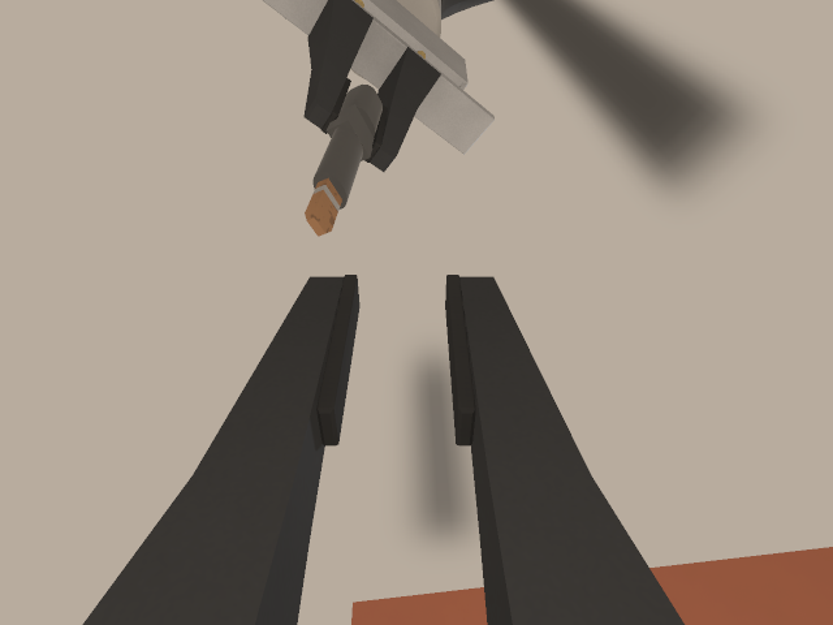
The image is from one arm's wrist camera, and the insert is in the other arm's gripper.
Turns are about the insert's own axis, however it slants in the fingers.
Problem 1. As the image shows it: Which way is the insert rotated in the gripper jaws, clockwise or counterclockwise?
clockwise
